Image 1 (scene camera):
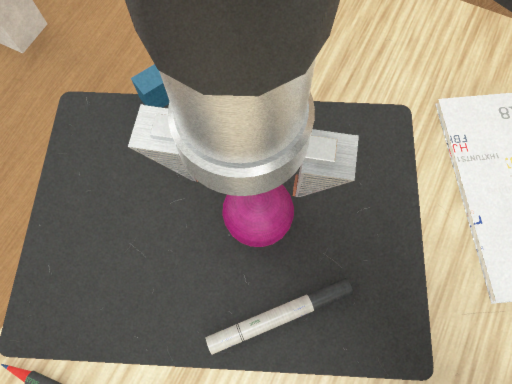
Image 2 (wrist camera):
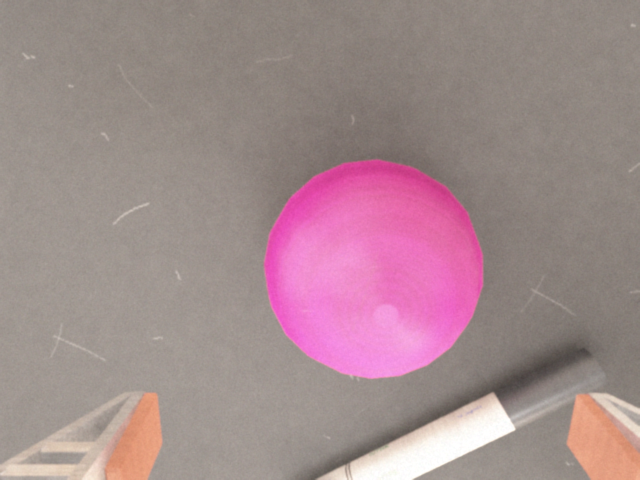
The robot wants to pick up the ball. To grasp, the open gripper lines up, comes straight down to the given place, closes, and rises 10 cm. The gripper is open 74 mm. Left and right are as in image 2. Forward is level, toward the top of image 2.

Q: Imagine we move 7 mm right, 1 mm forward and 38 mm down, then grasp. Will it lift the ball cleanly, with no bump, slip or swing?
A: No.
